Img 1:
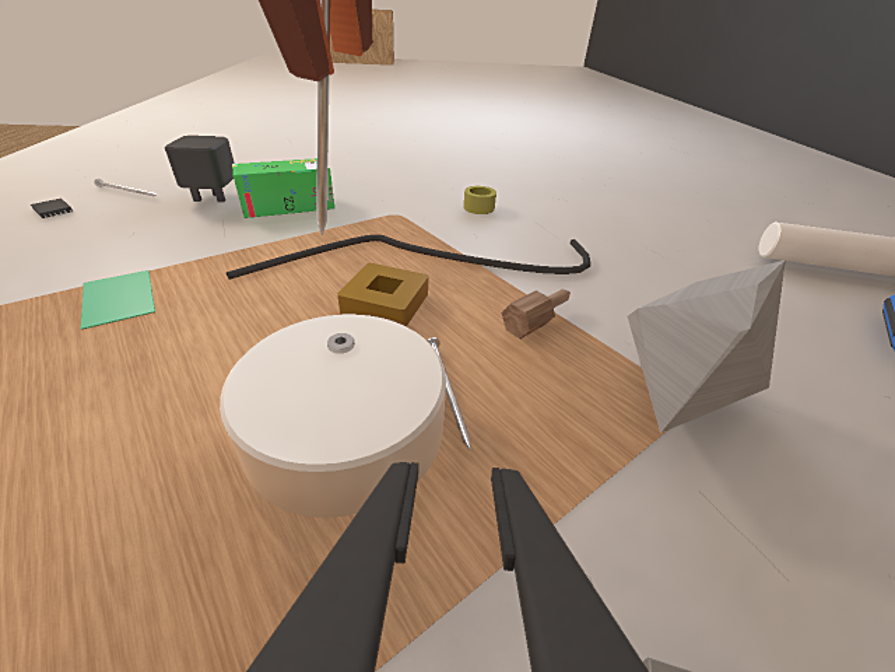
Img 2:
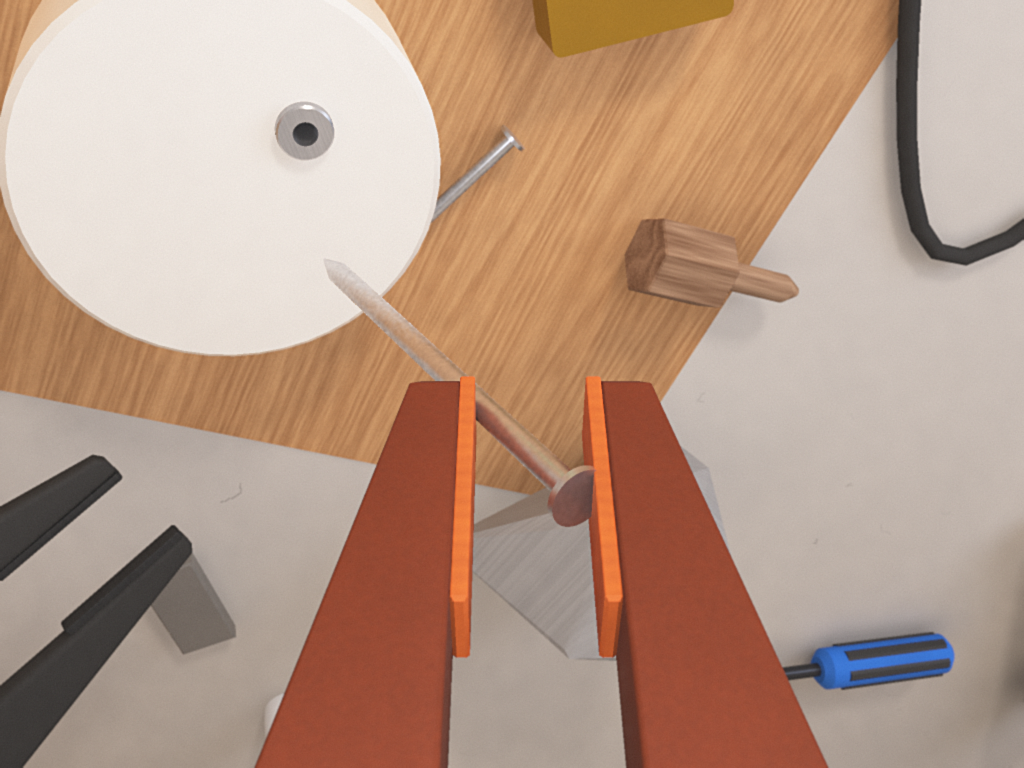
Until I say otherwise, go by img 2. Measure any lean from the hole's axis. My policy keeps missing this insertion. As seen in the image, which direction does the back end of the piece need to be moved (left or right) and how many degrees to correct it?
Left, 18 degrees
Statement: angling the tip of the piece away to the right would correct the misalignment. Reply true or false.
true
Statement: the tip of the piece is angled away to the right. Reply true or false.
false
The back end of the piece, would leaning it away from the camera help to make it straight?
Yes
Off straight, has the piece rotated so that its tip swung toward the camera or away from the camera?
Away from the camera
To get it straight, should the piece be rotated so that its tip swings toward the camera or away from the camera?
Toward the camera
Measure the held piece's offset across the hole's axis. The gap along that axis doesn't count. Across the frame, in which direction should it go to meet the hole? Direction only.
right
